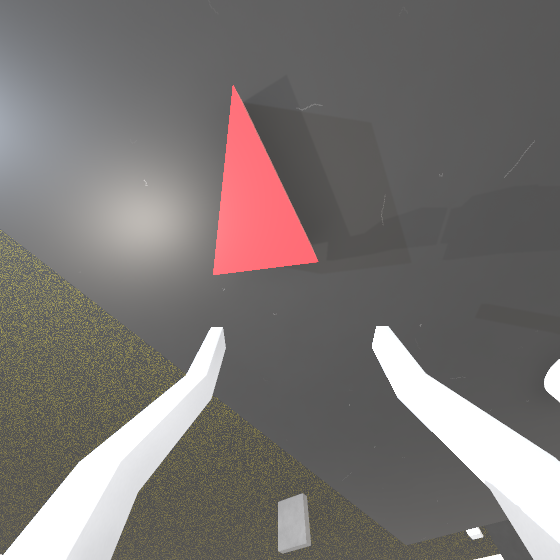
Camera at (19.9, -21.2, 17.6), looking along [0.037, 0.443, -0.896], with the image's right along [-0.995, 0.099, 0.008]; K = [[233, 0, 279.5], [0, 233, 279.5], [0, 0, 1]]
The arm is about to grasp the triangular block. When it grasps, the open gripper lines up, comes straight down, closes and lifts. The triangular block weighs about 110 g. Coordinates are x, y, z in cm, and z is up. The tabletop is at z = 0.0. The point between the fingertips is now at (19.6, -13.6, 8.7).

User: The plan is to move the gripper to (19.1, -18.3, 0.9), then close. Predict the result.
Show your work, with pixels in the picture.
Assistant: Open fingertips: (241, 208) and (346, 208)
Their height above the table: 0.9 cm
Way in: a finger hits the triangular block at (227, 227).
Answer: A finger hits the triangular block on the way in.

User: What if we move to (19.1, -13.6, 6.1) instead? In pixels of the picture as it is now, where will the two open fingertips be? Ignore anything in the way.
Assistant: (242, 307) and (366, 307)

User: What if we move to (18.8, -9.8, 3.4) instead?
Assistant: (259, 329) and (354, 329)
